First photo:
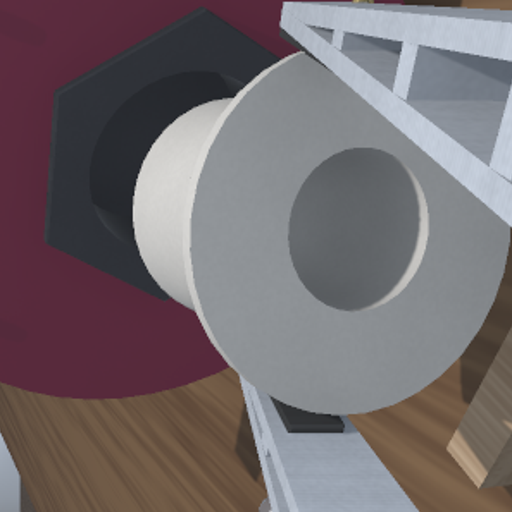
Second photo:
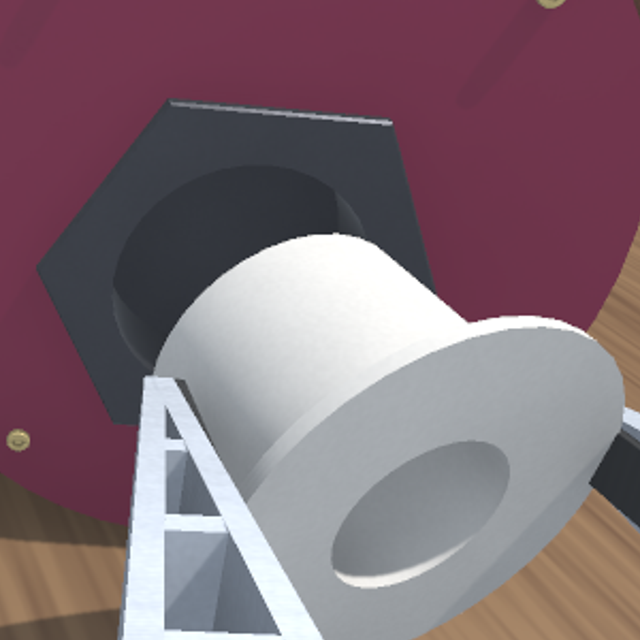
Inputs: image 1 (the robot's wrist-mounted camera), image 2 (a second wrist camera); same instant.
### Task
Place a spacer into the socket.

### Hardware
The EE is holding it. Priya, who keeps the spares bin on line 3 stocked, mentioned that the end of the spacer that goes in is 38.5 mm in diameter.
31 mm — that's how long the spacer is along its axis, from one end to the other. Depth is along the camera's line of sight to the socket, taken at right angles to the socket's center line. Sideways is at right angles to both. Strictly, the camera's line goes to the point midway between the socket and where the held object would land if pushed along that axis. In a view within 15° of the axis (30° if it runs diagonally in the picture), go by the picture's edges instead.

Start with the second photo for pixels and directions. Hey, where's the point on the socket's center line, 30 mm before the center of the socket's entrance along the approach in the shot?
(283, 393)
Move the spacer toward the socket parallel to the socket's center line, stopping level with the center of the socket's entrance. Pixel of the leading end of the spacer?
(248, 286)
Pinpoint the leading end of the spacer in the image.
(279, 359)
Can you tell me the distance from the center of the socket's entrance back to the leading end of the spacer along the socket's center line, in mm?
22.1 mm
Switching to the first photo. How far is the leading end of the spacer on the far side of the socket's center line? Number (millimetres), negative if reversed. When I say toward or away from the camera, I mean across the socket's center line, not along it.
-1.1
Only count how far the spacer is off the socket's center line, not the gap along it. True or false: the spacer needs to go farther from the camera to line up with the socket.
True
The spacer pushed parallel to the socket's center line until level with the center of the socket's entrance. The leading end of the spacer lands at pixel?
(182, 161)
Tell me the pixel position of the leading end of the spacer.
(233, 208)
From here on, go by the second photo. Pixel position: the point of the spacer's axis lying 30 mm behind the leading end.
(413, 510)
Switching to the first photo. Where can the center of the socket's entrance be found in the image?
(184, 166)
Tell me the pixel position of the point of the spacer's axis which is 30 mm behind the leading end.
(353, 228)
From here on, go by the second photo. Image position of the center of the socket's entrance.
(240, 288)
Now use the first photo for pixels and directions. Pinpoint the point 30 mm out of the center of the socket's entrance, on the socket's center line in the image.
(257, 234)
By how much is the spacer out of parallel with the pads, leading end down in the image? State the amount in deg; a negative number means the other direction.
19
